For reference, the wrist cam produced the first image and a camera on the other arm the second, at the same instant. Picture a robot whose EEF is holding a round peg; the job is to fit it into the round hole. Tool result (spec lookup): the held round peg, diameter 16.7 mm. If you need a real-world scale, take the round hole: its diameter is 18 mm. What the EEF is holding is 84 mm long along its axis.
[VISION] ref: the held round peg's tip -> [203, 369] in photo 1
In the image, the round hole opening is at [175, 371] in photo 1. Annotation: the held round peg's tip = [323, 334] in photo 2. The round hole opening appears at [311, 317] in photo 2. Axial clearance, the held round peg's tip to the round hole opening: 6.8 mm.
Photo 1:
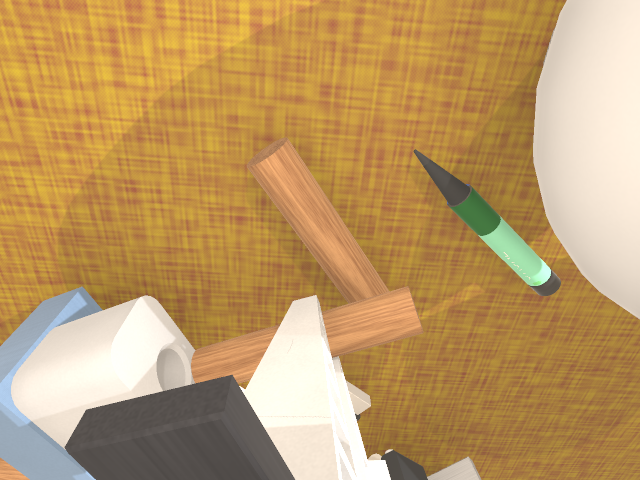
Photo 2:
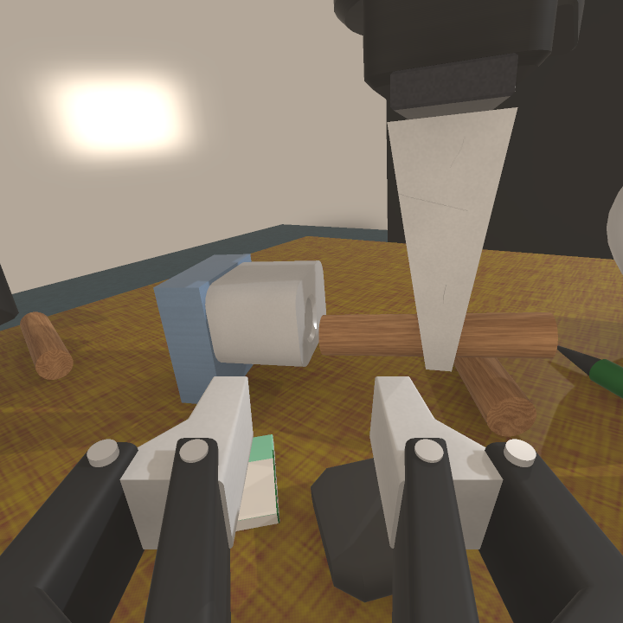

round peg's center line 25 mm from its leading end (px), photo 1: [262, 353]
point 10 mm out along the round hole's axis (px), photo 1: [198, 363]
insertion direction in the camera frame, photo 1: [-0.93, 0.33, 0.16]
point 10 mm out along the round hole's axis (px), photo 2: [333, 318]
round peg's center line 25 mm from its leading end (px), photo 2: [384, 335]
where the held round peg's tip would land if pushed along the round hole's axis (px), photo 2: [307, 334]
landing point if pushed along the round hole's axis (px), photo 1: [188, 374]
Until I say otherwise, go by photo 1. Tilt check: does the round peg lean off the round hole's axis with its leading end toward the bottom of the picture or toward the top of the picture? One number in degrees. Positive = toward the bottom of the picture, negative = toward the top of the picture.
-1
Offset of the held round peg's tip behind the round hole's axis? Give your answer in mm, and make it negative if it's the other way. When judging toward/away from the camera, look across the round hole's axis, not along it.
+8.1
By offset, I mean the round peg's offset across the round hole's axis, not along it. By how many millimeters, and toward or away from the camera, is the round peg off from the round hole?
8.1 mm away from the camera.
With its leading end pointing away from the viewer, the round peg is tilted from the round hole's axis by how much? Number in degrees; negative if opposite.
+1
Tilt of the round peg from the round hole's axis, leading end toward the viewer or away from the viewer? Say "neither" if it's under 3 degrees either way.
neither
